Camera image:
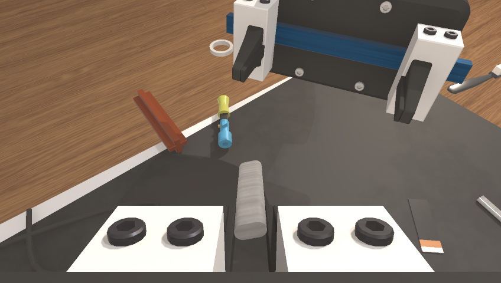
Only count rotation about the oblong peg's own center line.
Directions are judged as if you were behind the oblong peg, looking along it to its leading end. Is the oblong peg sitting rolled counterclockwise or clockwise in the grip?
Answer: Counterclockwise

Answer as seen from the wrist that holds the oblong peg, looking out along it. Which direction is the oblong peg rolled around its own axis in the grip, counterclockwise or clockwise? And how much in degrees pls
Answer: 12 degrees counterclockwise
